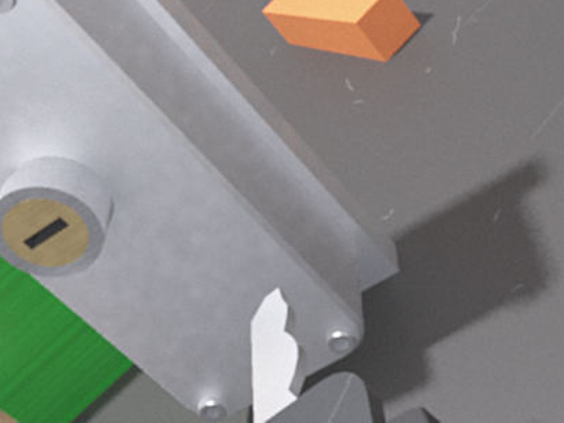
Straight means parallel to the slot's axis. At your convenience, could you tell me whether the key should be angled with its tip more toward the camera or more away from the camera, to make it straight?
Toward
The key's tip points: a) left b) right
a
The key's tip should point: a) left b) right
b
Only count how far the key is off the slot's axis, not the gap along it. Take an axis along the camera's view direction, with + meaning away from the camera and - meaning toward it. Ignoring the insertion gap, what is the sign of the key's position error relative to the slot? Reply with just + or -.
-
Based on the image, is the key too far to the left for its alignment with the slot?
No
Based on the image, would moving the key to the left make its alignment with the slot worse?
No
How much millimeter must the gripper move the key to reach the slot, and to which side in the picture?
37.7 mm to the left
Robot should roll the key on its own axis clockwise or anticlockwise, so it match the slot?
clockwise
